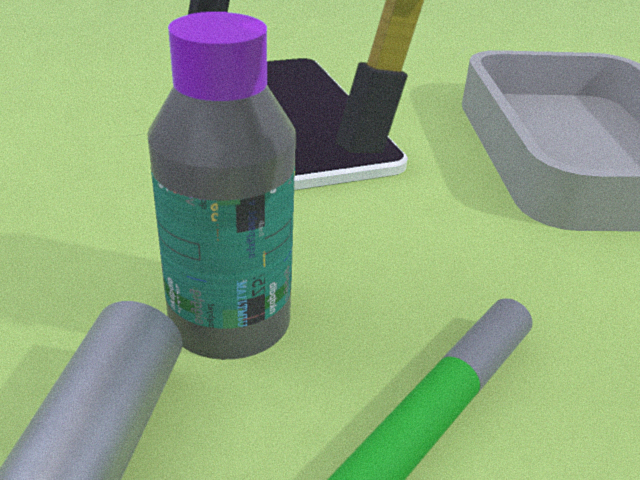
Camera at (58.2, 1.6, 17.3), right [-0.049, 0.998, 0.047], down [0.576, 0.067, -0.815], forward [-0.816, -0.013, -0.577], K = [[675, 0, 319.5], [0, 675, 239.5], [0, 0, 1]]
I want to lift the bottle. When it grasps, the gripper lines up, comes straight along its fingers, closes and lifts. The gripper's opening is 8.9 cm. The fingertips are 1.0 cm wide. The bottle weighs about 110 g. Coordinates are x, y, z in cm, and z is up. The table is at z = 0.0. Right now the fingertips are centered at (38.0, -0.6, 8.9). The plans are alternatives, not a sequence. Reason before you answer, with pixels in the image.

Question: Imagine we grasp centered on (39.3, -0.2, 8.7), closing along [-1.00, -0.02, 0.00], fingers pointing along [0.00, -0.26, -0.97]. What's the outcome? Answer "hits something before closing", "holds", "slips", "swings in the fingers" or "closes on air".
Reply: Open fingertips: (262, 181) and (288, 55)
Their height above the table: 8.7 cm
Way in: clear.
The fingers overlap it by 0.4 cm from their tips.
They meet a corner or a slope.
That's too steep for friction to hold.
Answer: slips

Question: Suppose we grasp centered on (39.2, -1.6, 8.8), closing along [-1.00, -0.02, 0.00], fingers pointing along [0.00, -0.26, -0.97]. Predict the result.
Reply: Open fingertips: (208, 174) and (250, 50)
Their height above the table: 8.8 cm
Way in: clear.
The fingers overlap it by 2.4 cm from their tips.
Width at the pads: 3.1 cm
Once gripped, the pads press on it about 30° from head-on.
Weight: about 110 g
Center of mass: (225, 210)
The pads can hold that.
Answer: It's held firmly, and lifts cleanly.
